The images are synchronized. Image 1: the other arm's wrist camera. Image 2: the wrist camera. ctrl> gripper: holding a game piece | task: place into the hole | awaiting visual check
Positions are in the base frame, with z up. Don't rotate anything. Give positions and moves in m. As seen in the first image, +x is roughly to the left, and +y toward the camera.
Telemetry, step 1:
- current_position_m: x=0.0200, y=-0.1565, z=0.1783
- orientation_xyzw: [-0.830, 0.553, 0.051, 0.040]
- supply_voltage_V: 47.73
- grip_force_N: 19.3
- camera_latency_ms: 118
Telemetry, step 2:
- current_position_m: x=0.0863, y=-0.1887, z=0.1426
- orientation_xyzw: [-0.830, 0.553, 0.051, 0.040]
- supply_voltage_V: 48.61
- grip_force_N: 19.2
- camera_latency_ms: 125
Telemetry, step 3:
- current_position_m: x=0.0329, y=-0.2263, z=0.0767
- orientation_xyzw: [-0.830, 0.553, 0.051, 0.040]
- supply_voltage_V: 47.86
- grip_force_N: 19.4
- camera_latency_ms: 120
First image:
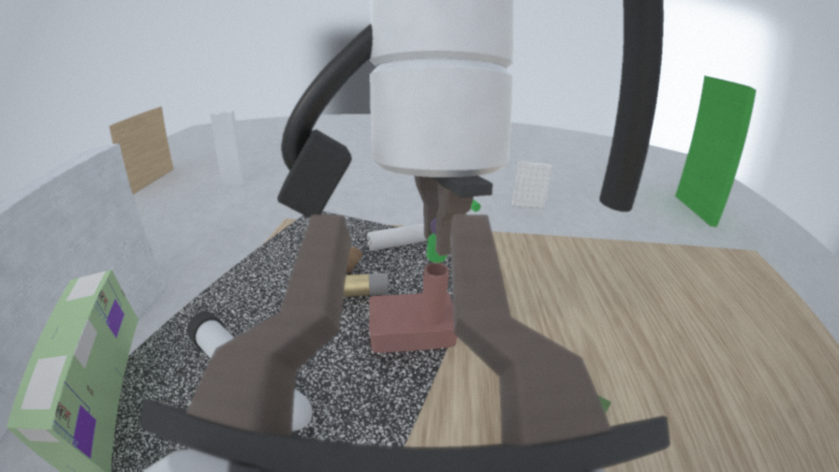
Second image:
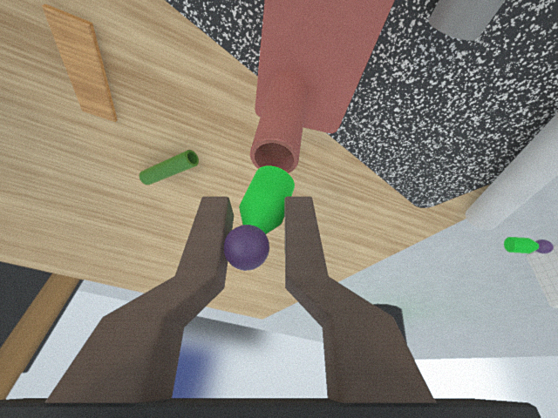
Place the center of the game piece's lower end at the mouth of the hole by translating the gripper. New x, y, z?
x=0.0324, y=-0.2247, z=0.0675

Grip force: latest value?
19.4 N

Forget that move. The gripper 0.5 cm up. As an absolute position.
x=0.0329, y=-0.2263, z=0.0817
